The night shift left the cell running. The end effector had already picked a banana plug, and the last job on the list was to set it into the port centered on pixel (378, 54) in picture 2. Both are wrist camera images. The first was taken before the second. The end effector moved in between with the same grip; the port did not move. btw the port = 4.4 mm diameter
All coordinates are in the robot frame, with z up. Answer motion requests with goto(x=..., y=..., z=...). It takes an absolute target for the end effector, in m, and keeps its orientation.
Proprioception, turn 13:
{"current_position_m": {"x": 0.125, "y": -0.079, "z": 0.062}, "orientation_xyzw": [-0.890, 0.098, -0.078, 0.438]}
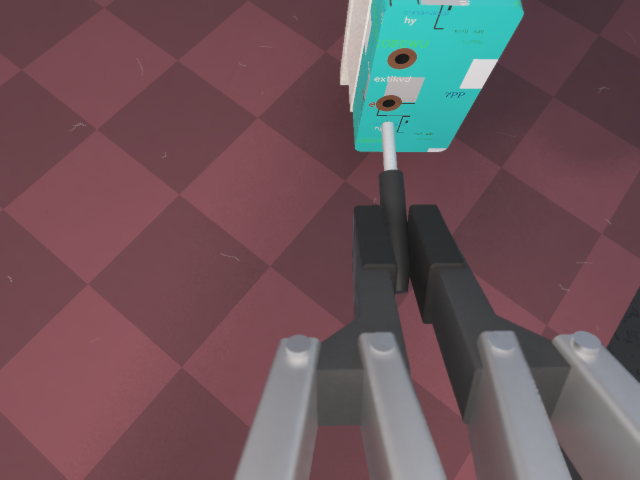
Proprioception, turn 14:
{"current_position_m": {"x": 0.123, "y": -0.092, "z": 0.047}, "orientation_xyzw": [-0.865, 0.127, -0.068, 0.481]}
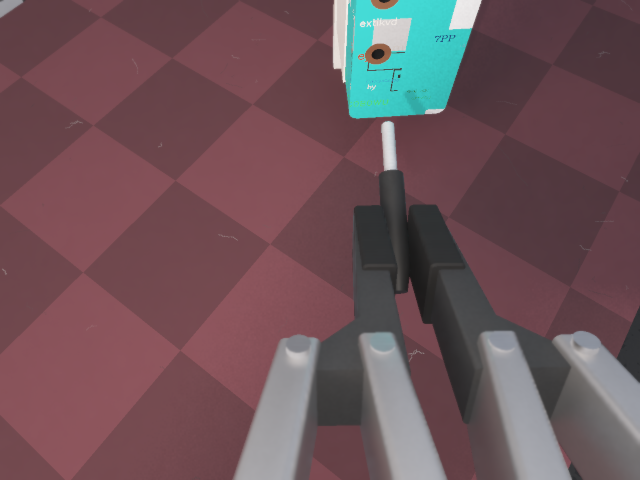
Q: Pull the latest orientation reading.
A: [-0.865, 0.127, -0.068, 0.481]
